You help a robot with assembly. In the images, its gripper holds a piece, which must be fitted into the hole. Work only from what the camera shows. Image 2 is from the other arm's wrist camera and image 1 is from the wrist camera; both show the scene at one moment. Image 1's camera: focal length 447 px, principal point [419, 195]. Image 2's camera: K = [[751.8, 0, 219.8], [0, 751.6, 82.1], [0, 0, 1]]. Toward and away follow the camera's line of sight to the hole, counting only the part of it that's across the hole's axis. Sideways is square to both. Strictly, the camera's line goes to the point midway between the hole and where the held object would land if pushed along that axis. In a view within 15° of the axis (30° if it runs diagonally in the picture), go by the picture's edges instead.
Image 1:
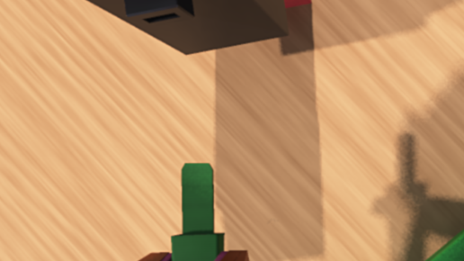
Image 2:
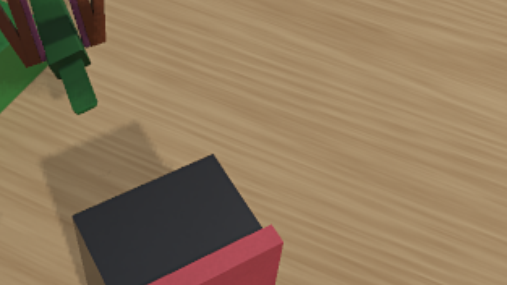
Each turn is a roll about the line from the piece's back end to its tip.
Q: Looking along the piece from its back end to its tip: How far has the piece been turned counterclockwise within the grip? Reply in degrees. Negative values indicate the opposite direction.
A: -12
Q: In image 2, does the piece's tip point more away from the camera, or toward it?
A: toward
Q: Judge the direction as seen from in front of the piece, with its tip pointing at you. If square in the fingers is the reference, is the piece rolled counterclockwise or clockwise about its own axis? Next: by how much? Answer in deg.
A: counterclockwise, 12°
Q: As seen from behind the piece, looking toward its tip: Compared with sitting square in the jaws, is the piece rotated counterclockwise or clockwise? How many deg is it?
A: clockwise, 12°
